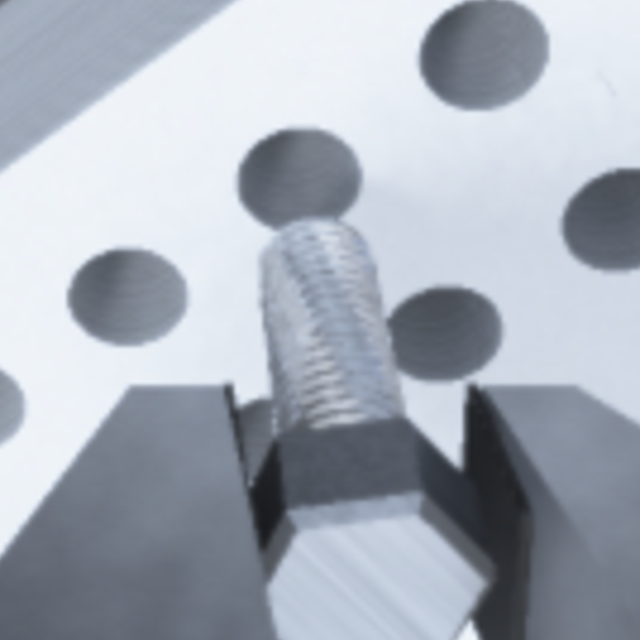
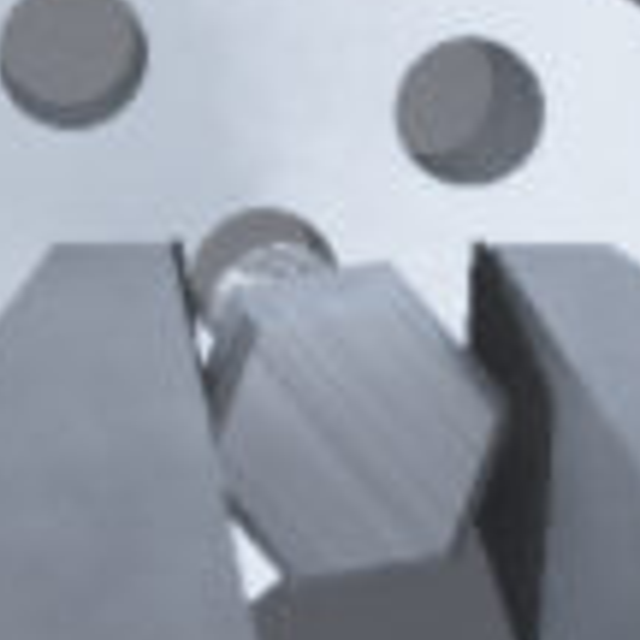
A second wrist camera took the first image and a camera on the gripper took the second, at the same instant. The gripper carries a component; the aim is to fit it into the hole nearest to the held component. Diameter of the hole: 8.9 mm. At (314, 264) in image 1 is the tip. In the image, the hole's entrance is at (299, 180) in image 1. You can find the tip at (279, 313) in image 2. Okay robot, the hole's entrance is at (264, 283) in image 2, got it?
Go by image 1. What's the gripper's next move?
It's lined up and straight, so push it straight in.
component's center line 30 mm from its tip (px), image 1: (366, 586)
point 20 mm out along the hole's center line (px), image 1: (326, 355)
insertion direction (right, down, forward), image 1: [0.00, -0.53, 0.85]
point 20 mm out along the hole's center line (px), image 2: (303, 347)
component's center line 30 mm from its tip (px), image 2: (350, 436)
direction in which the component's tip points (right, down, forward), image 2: [0.00, -0.04, 1.00]
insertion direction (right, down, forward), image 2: [0.00, -0.04, 1.00]
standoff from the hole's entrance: 10.2 mm
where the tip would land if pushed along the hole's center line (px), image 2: (261, 283)
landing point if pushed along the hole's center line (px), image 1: (301, 180)
